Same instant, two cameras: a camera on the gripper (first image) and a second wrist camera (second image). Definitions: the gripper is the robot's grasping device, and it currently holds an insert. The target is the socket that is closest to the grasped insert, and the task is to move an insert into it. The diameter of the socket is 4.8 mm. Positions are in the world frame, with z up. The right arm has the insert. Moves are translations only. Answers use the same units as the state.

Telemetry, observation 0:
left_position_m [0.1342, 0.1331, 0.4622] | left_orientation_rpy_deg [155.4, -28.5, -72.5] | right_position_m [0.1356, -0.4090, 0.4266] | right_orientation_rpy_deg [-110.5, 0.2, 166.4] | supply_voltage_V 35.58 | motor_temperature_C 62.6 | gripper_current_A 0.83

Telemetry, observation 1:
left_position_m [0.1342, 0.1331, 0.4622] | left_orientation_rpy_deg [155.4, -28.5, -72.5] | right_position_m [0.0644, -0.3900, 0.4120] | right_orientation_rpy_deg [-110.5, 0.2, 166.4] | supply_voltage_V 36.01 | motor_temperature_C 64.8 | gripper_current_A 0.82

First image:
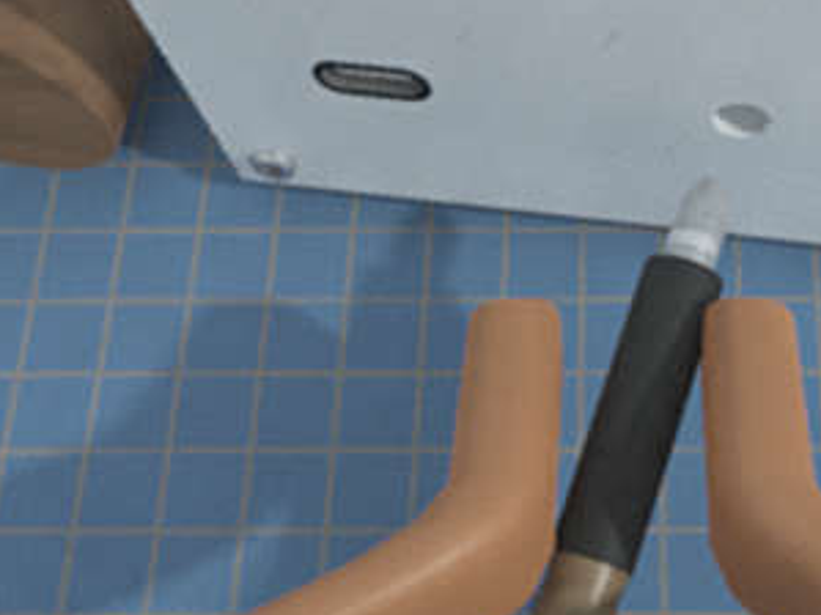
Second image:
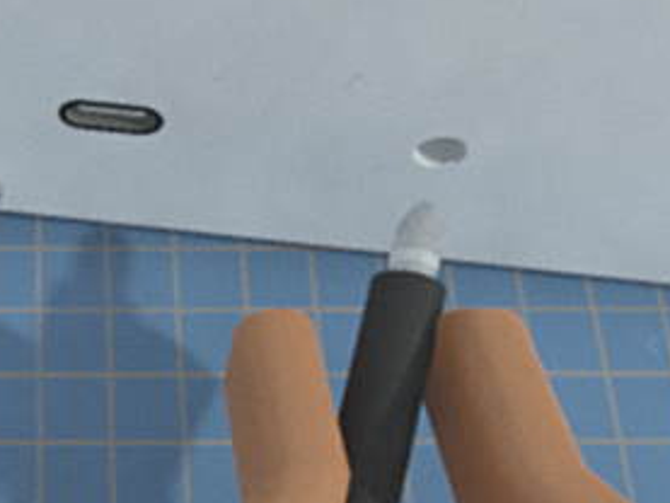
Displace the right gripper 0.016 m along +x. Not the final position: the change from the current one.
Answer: [0.0160, 0.0000, 0.0000]
